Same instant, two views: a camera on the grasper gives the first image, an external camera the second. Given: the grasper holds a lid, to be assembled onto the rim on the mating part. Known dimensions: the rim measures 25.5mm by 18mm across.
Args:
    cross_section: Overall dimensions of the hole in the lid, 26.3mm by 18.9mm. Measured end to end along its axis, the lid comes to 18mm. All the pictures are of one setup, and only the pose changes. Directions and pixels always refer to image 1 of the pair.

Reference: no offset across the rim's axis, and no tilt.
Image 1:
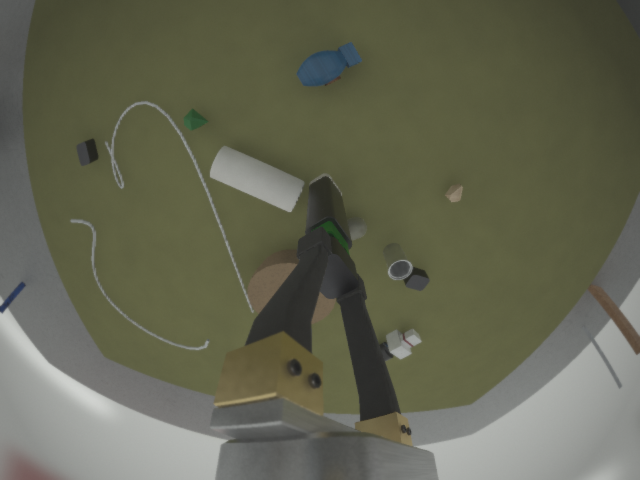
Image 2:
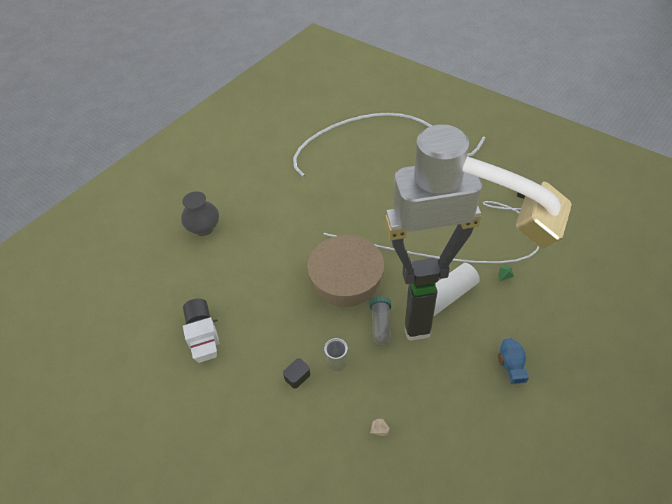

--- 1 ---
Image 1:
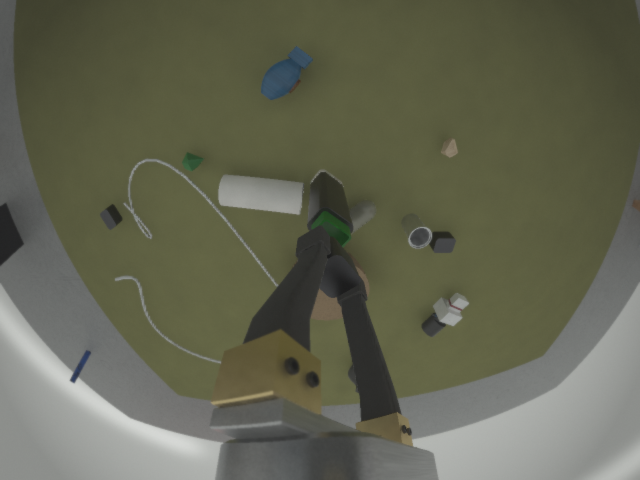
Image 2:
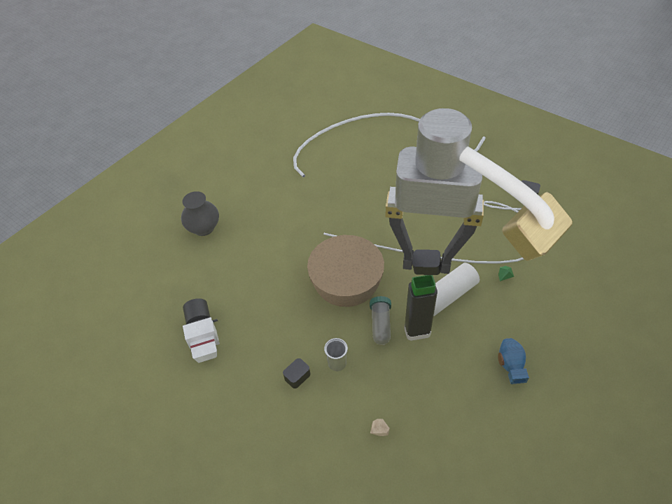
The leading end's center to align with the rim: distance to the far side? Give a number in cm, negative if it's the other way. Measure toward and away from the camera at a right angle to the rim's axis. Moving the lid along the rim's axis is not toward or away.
0.1

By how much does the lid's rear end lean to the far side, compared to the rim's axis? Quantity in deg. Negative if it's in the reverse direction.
4.7

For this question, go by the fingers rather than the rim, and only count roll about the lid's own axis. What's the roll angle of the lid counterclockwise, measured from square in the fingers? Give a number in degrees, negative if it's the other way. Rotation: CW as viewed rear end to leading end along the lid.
0.5

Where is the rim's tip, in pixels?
(331, 236)

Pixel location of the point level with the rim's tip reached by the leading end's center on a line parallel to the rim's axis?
(327, 235)

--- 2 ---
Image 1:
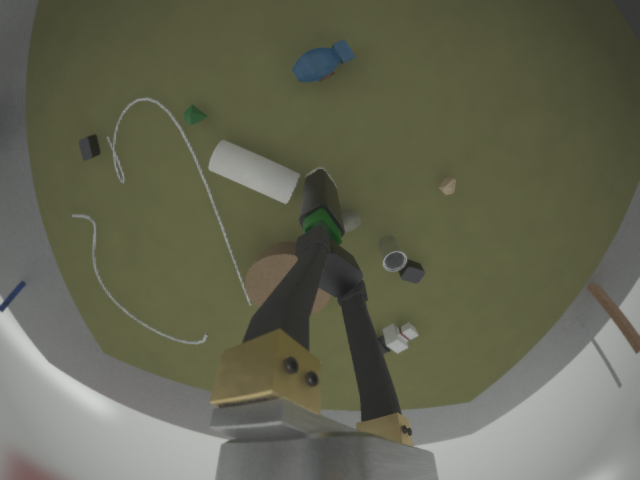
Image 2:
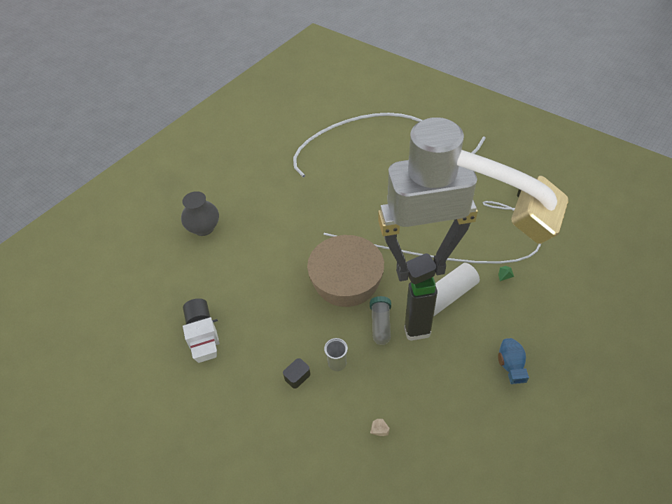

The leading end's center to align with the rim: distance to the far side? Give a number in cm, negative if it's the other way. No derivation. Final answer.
-0.5

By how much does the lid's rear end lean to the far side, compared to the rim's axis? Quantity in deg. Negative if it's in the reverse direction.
-0.6

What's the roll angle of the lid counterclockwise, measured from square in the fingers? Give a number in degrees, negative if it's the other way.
13.3

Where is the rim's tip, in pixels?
(322, 236)

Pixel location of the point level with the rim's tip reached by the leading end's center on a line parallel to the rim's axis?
(327, 241)

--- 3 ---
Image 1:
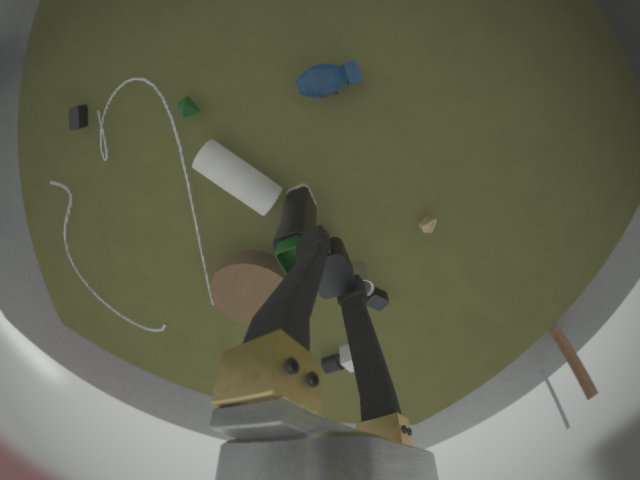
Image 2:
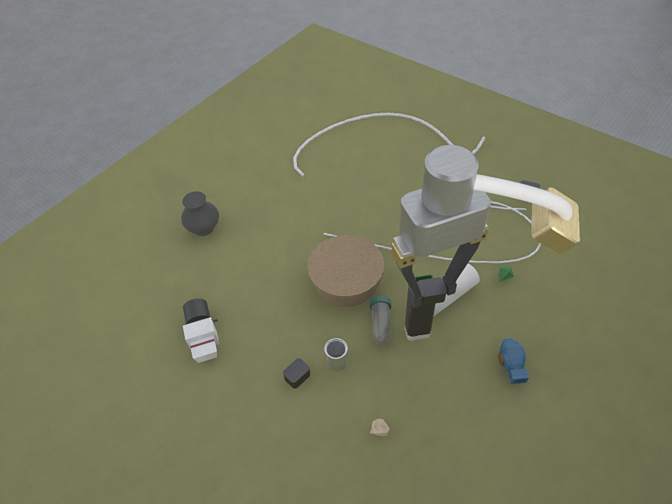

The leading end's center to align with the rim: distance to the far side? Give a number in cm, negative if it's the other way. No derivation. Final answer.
1.1

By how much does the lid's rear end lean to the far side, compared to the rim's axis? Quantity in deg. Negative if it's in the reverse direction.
0.0

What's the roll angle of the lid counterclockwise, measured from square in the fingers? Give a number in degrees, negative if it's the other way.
-11.5

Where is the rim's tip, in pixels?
(293, 263)

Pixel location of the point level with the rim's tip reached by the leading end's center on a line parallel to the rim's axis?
(329, 251)

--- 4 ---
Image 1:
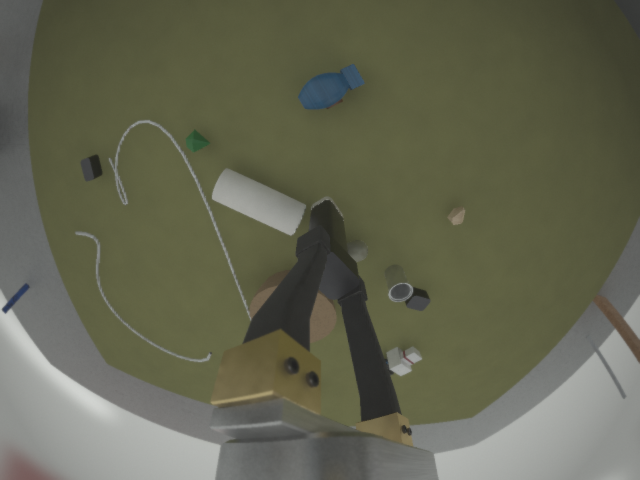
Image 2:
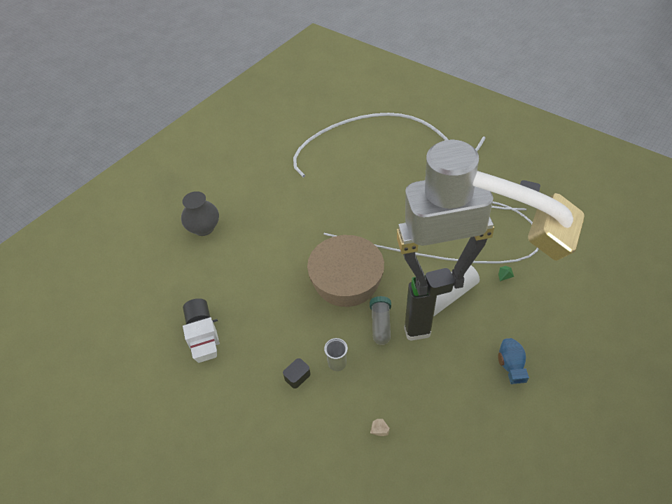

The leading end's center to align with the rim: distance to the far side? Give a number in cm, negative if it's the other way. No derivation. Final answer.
1.7

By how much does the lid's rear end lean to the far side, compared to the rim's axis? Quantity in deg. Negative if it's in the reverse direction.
-3.3

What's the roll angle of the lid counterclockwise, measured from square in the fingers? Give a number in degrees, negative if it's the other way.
8.0

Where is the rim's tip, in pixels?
(328, 281)

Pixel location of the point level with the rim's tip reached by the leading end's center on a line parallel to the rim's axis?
(331, 259)
